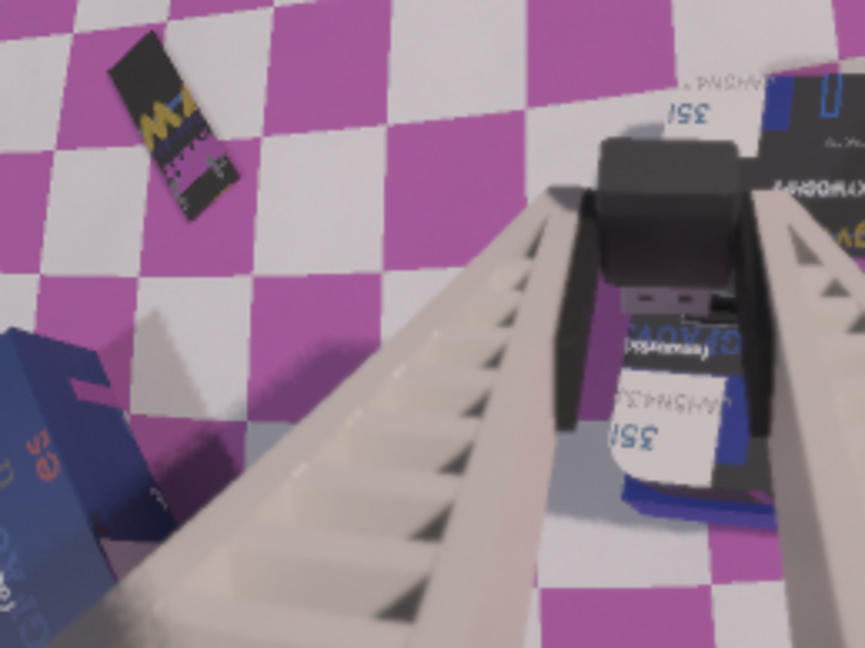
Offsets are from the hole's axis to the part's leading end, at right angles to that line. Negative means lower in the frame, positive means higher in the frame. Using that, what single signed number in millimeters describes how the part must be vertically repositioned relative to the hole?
+3.6 mm
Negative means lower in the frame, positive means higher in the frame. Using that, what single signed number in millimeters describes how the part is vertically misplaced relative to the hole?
-3.6 mm
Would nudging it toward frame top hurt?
No
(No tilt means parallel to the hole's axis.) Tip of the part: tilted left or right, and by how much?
Left by 16°
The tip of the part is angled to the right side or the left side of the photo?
It is angled to the left side.
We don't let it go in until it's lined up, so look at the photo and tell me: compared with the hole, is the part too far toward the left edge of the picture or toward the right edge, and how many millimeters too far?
Toward the left edge, 4.4 mm
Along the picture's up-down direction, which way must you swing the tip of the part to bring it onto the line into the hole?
Upward
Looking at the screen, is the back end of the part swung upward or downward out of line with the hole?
upward
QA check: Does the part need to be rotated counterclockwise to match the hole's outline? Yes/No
No
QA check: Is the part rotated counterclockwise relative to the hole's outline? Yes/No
Yes
